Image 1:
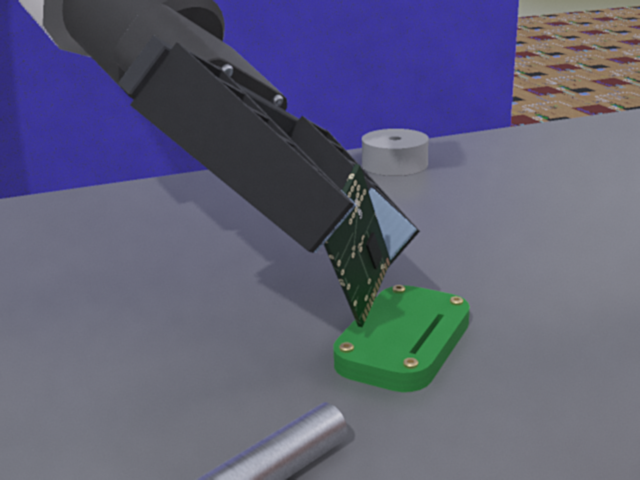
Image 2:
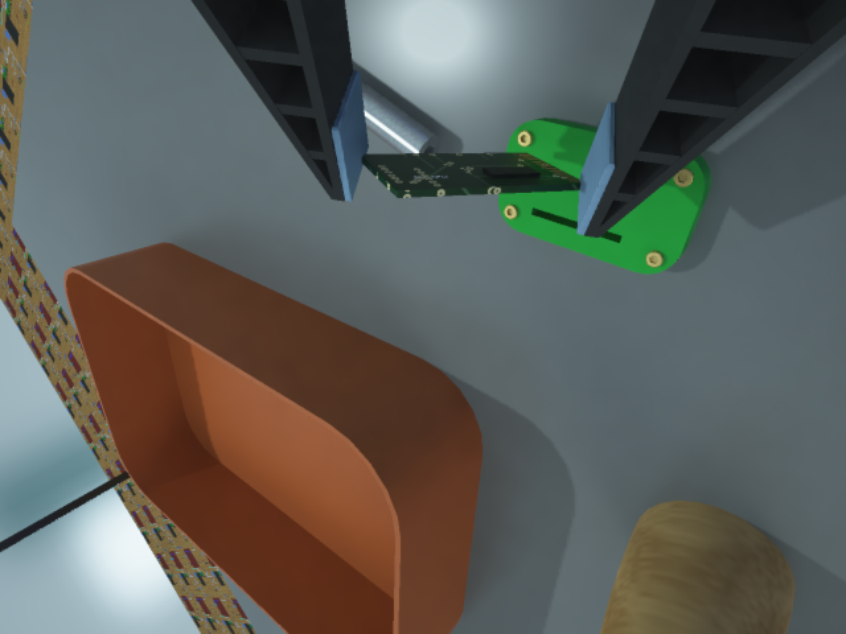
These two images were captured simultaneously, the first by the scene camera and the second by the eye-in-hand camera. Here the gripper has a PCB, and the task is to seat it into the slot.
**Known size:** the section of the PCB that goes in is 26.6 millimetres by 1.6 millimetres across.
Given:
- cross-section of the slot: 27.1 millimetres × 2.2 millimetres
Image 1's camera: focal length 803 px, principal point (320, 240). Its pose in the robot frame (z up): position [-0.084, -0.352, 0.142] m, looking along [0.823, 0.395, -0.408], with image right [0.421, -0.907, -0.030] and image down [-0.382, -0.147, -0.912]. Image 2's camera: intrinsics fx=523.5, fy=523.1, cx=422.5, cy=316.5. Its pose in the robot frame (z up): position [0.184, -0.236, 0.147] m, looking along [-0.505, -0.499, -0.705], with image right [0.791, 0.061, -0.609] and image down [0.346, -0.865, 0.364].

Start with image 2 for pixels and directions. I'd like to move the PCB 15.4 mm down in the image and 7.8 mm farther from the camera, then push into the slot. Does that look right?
Not yet. Swing the PCB's tail end 19° down in the image and 23° closer to the camera, pivoting on its tip. Then make that move, and slide it straight in.
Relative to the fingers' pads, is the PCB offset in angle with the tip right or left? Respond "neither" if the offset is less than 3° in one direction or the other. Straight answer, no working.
Right
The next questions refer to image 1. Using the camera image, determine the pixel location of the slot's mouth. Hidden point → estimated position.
(427, 333)
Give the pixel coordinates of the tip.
(375, 293)
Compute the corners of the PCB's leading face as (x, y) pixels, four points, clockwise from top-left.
(386, 260), (391, 261), (362, 327), (358, 326)
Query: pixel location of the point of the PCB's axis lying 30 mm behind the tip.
(354, 236)
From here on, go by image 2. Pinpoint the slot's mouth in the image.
(574, 224)
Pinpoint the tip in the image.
(554, 169)
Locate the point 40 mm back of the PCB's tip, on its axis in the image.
(407, 173)
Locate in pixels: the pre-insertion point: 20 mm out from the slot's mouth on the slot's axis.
(542, 243)
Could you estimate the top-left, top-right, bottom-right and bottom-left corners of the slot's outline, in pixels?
(532, 207), (622, 235), (619, 243), (531, 214)
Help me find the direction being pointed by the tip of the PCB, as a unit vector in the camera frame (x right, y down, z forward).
[0.92, -0.12, 0.37]
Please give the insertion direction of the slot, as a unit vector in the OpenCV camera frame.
[0.61, -0.36, 0.70]
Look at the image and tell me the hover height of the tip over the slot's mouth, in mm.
13.0 mm
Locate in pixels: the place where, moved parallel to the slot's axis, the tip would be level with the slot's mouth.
(575, 162)
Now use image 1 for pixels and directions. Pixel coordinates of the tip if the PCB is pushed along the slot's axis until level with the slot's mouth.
(375, 328)
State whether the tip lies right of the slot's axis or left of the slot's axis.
Left
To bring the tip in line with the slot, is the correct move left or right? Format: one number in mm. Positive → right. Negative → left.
17.1
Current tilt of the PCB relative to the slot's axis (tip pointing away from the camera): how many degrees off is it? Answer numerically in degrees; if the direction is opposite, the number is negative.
28
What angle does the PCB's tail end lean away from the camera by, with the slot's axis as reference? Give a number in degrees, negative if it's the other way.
-28
